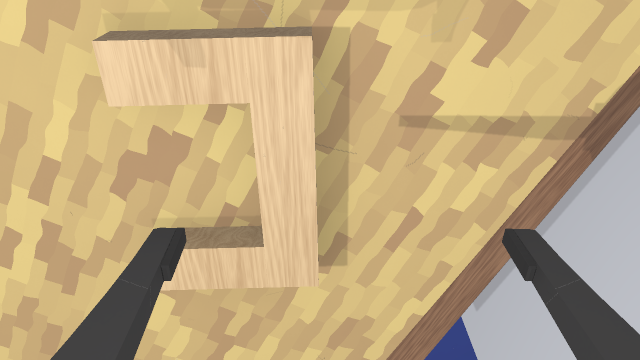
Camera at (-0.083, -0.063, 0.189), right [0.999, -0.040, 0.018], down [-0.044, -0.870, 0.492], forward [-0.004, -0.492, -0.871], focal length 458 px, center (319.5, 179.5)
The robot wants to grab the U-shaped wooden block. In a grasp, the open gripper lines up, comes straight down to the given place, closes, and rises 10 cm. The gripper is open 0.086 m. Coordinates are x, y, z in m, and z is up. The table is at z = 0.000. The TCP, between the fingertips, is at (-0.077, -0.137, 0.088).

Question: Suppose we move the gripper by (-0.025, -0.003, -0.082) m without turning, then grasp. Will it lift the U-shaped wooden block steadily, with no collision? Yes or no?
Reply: Yes
